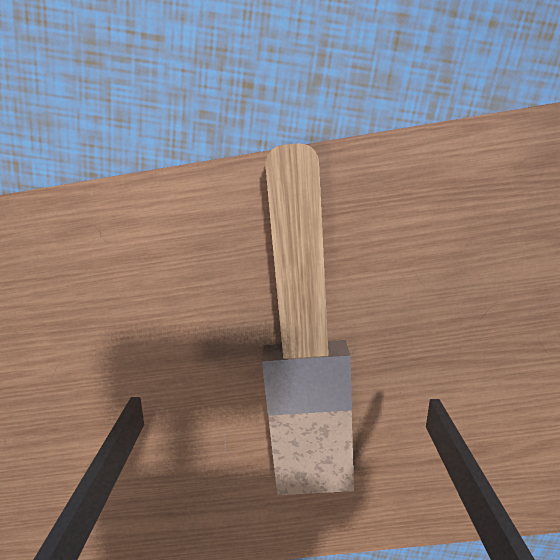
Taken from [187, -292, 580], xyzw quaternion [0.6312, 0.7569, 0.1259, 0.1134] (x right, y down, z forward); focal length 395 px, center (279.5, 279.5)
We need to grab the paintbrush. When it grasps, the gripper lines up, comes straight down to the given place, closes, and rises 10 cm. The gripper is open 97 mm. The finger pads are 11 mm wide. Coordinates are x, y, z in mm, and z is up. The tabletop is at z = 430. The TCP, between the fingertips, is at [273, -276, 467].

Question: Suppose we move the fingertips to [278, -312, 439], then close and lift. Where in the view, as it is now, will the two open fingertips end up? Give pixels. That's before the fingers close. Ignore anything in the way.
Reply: [79, 361] and [315, 362]

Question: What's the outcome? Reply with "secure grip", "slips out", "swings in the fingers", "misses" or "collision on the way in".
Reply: collision on the way in

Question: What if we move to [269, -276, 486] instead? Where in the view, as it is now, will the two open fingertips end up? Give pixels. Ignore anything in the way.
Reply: [123, 437] and [452, 440]

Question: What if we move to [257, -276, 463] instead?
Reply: [150, 362] and [436, 364]
